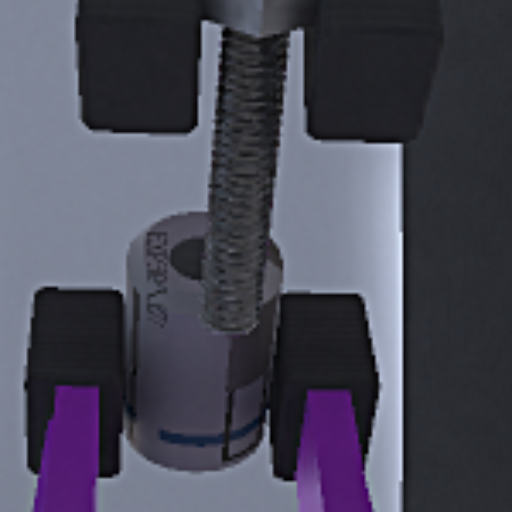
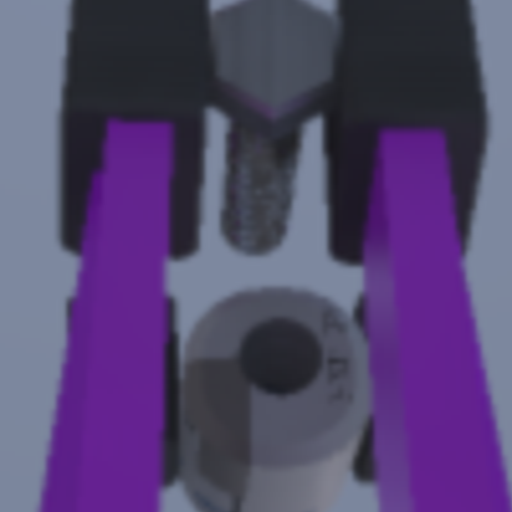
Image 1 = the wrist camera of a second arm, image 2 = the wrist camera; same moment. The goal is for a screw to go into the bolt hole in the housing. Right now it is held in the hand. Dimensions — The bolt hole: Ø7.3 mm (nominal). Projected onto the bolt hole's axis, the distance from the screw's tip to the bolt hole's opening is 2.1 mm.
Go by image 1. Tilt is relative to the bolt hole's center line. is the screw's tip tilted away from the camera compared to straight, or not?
no
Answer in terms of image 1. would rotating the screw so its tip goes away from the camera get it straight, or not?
yes
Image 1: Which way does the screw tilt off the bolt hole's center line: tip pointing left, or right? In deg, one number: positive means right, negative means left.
0
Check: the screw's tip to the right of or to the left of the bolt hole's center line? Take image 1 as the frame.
Right
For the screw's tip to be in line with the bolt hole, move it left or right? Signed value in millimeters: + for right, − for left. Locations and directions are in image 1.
-3
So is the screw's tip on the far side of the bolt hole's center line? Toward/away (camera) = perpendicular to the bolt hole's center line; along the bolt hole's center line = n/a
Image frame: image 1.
No
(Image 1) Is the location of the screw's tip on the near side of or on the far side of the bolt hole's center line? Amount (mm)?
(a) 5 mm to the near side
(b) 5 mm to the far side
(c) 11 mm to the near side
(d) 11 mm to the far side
c
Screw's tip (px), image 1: (229, 318)
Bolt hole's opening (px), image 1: (204, 258)
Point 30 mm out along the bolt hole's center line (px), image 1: (221, 4)
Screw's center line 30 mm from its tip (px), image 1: (255, 39)
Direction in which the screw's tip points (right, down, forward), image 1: [-0.04, 0.90, 0.43]
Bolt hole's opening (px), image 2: (280, 356)
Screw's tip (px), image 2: (254, 226)
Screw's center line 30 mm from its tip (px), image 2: (269, 89)
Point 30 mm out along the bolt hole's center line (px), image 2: (306, 220)
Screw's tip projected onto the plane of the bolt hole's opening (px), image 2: (253, 235)
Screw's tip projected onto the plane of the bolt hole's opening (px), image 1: (227, 334)
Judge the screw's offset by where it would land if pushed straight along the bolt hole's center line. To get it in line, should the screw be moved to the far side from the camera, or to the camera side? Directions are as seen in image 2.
To the camera side, 11 mm.
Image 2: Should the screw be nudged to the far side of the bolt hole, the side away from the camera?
No
